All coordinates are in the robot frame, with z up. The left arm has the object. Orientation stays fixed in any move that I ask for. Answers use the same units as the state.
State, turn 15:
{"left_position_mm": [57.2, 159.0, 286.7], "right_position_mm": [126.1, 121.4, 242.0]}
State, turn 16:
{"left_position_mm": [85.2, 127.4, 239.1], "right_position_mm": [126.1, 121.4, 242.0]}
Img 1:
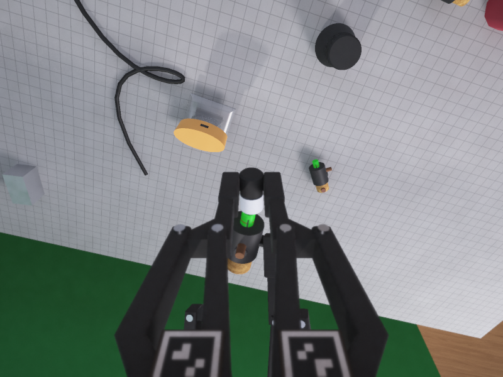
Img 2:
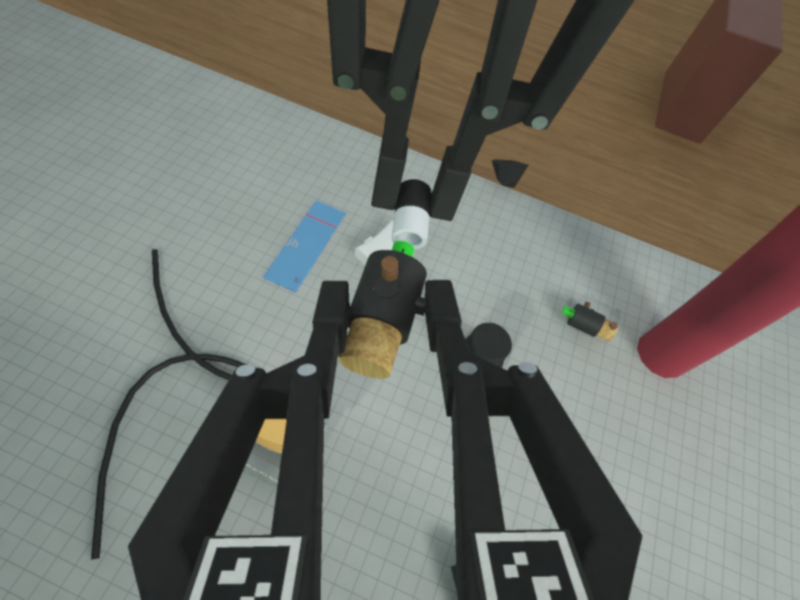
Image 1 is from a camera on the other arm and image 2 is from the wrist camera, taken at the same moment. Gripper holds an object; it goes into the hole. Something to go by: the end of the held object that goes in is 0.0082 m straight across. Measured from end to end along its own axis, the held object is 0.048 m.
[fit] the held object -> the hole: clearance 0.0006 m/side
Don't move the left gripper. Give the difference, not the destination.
[0.0, 0.0, 0.0]
